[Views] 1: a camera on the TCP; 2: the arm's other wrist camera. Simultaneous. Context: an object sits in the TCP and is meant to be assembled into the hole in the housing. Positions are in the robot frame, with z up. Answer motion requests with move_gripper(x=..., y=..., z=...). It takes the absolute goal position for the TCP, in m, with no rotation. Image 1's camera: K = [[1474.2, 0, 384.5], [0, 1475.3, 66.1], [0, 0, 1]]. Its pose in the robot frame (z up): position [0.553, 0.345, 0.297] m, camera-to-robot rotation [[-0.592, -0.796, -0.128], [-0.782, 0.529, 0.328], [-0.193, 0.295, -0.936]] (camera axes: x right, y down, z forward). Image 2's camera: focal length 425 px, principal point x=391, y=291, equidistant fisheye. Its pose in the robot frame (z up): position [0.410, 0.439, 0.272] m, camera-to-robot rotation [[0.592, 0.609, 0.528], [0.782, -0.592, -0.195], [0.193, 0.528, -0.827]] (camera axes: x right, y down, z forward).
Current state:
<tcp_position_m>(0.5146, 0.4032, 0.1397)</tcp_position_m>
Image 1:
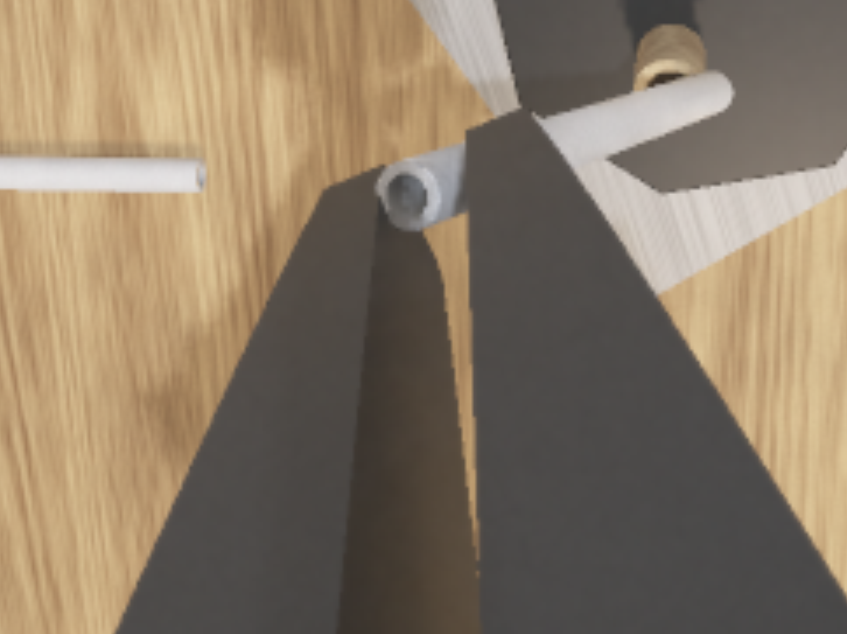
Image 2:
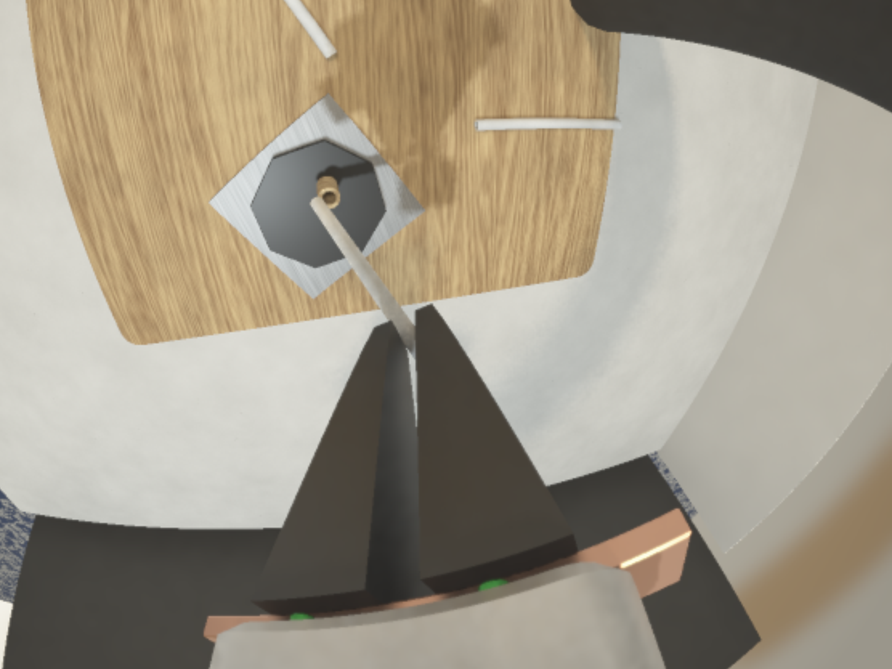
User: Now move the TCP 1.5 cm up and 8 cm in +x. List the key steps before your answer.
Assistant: Now at (0.5146, 0.4032, 0.1397)
Move by (0.0800, 0.0000, 0.0150)
x: 0.5146 + 0.0800 = 0.5946
y: 0.4032 + 0.0000 = 0.4032
z: 0.1397 + 0.0150 = 0.1547
Answer: move_gripper(x=0.5946, y=0.4032, z=0.1547)
